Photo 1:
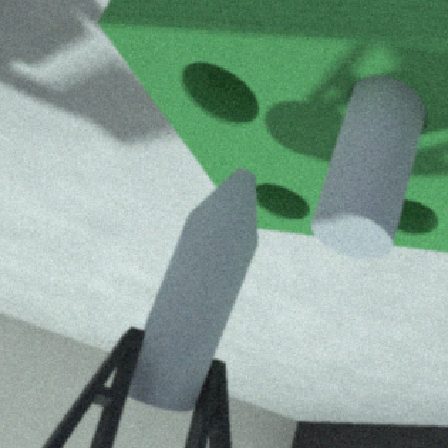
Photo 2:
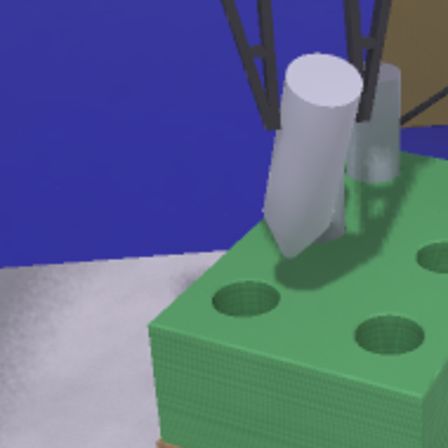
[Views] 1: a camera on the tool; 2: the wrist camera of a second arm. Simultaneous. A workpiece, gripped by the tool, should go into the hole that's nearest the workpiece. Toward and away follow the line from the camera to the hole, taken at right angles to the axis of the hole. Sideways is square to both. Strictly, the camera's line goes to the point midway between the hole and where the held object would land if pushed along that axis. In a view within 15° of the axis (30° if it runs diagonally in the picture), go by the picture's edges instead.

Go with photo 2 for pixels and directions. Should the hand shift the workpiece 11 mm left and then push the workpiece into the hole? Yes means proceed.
No. Swing the workpiece's back end 8 degrees left and 20 degrees farther from the camera, pivoting on its tip. Then make that move, and guide it straight in.
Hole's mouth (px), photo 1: (220, 96)
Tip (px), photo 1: (247, 171)
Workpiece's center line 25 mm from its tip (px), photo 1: (207, 271)
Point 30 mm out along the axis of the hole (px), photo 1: (174, 207)
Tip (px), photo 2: (289, 251)
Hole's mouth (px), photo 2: (246, 296)
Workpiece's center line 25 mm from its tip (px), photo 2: (303, 183)
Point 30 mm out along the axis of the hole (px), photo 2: (239, 190)
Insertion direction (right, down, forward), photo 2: [-0.02, 0.87, 0.50]
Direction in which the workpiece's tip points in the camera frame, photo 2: [-0.21, 0.64, 0.74]
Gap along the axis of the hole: 12 mm
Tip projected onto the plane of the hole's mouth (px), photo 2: (291, 293)
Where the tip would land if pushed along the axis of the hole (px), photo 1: (262, 130)
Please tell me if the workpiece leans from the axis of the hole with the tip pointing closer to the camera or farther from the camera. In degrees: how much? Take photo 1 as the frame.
22 degrees closer
